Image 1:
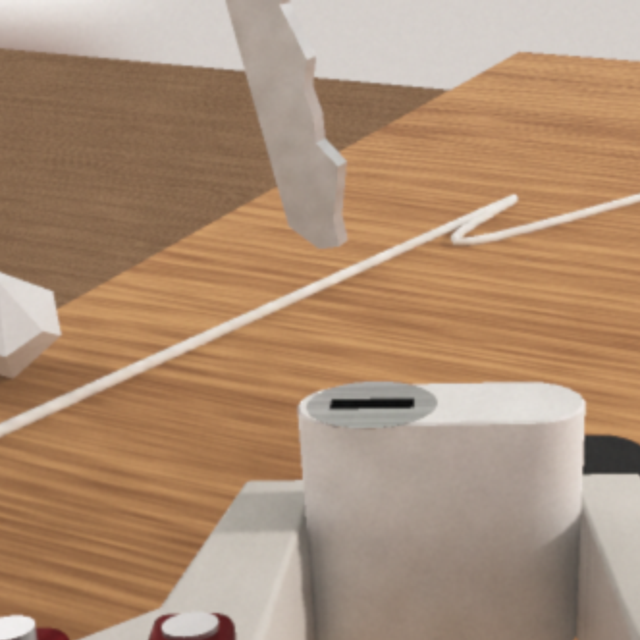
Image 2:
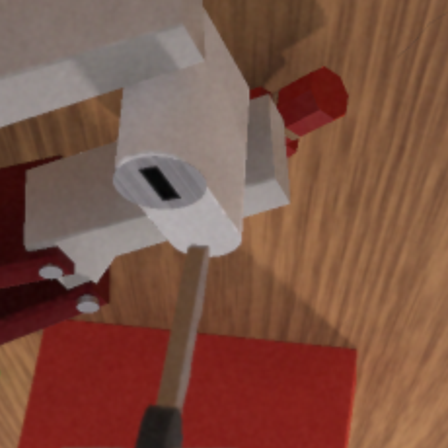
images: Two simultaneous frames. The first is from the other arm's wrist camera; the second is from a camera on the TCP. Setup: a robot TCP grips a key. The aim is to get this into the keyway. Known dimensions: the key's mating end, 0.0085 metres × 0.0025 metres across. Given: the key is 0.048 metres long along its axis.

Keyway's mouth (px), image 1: [372, 404]
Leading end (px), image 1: [333, 244]
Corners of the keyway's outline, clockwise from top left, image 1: [331, 399], [414, 398], [413, 408], [328, 410]
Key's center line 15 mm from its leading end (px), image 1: [297, 108]
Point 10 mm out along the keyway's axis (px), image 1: [368, 316]
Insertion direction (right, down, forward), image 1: [0.01, 0.91, 0.41]
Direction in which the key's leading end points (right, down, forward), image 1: [0.21, 0.89, 0.41]
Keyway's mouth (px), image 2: [159, 183]
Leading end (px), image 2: [200, 251]
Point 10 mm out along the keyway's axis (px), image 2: [155, 240]
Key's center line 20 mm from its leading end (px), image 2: [178, 366]
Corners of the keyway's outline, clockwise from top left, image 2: [137, 169], [156, 165], [181, 197], [162, 201]
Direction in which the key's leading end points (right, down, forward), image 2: [0.16, -0.85, 0.50]
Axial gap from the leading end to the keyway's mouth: 15.7 mm
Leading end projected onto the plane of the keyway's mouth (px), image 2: [207, 157]
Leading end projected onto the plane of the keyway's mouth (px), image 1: [341, 375]
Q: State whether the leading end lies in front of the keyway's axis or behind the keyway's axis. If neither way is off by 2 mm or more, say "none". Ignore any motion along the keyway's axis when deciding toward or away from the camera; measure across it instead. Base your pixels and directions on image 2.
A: In front
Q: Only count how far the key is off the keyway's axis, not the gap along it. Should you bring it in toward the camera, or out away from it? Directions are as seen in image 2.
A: Out away from it
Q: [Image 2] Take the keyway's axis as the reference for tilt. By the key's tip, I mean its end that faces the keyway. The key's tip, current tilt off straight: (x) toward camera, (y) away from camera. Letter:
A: y
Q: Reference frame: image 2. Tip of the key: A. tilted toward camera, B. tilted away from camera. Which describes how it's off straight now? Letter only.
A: B
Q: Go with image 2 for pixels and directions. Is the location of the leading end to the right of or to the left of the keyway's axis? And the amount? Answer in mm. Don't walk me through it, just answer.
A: Right, 6.8 mm
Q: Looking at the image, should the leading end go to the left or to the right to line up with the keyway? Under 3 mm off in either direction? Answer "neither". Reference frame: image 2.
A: Left
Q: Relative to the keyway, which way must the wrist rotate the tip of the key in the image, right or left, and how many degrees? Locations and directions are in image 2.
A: Left, 6 degrees
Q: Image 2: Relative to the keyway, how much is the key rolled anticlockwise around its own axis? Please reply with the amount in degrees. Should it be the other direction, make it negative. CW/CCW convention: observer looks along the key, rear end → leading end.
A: -19
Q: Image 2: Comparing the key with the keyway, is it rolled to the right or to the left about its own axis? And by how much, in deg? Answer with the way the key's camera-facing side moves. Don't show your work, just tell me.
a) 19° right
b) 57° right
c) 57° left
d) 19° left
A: a
